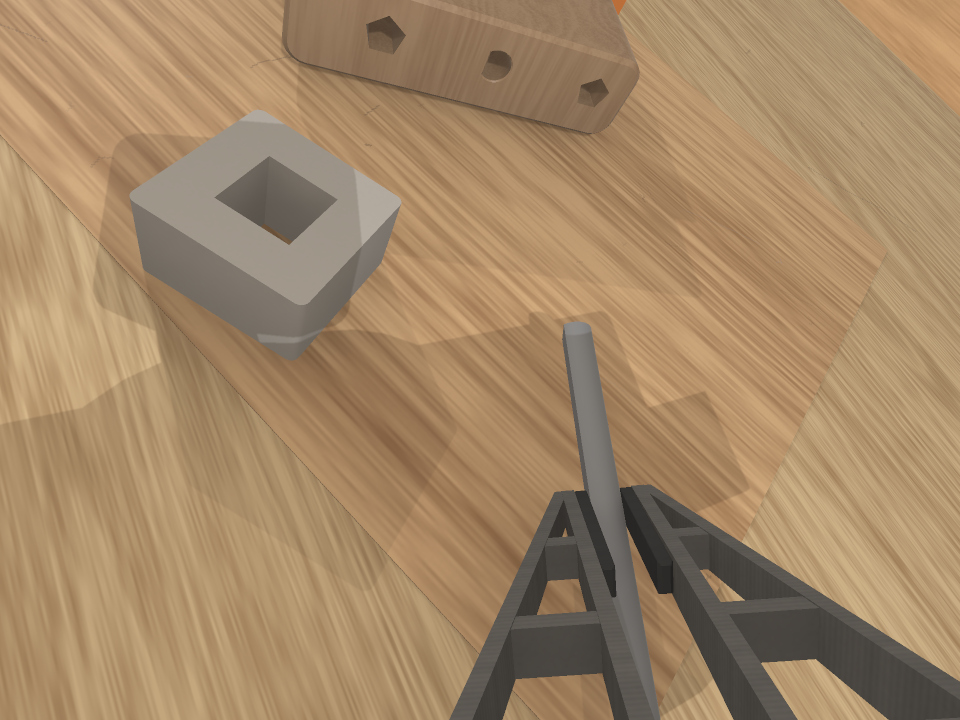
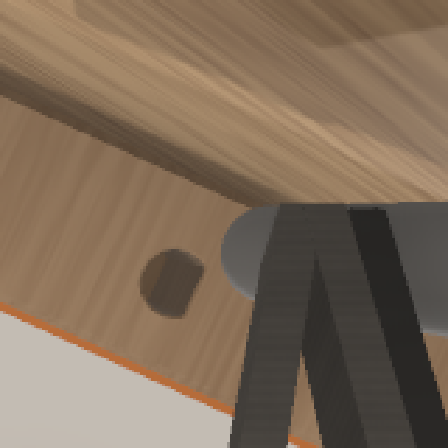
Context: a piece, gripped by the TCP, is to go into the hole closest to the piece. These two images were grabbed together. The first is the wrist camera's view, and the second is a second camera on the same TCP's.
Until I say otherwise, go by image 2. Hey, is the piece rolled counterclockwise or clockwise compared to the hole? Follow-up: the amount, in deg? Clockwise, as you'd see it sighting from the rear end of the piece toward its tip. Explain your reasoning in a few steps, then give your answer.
Across its tip, its midline runs from (268, 302) to (268, 206)
Matched to the hole, that would run from (248, 297) to (288, 210)
So it's rolled about 24° counterclockwise
=> 24° counterclockwise

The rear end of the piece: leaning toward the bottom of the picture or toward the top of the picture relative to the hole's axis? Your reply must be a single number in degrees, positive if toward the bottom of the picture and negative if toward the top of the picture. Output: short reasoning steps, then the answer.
Tip at (268, 254)
30 mm back along its center line: (415, 265)
If it were straight, that would be at (385, 273)
The difference has a component of 7.7 px toward the top of the picture
At about 18.02 px/mm, that's 7.7 / 18.02 = 0.4 mm
Its rear end leans asin(0.4 / 30) = 1° that way, so its tip points toward the bottom of the picture
=> -1

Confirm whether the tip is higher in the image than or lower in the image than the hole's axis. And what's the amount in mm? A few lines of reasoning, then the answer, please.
Tip at (268, 254), hole at (175, 282)
Gap along the axis ≈ 76.9 mm
Pushed straight in, it lands at (130, 231)
Its miss has a component of 51.4 px toward the top of the picture
Scale that way ≈ 8.26 px/mm
Offset = 51.4 / 8.26 = 6.2 mm
=> 6.2 mm higher

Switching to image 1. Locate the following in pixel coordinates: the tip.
(573, 331)

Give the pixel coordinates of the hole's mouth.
(495, 66)

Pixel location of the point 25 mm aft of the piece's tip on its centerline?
(592, 451)

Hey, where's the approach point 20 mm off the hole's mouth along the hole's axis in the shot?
(506, 118)

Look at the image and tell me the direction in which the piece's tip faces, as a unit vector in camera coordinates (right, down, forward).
[-0.06, -0.88, 0.48]

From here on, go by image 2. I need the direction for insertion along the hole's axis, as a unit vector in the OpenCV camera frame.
[0.04, -0.01, 1.00]

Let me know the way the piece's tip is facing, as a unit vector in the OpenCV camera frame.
[-0.02, 0.00, 1.00]

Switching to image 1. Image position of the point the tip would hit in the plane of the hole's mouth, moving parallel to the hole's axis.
(517, 85)
